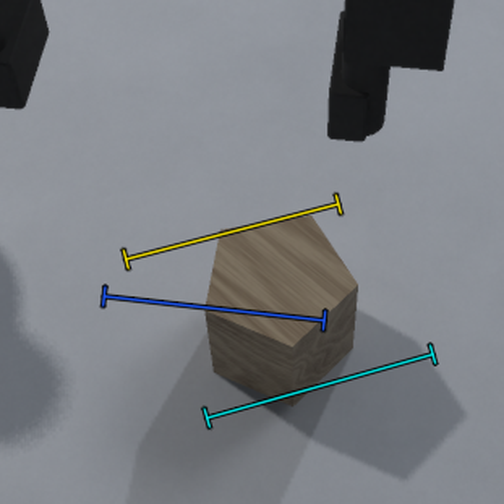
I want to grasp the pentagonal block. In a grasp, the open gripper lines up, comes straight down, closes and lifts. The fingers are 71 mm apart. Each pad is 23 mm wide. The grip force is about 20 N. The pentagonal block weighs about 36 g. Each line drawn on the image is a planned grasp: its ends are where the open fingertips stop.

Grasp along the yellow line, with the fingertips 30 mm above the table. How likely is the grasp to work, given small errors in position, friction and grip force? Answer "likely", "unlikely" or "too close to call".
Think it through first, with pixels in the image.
Open fingertips: (125, 259) and (338, 204)
Way in: clear.
The fingers overlap it by 11 mm from their tips.
Width at the pads: 30 mm
Once gripped, the pads press on it about 20° from head-on.
Weight: about 36 g
Center of mass: (278, 309), 19 mm horizontally from the middle of where it's gripped
The pads can hold that.
Answer: likely
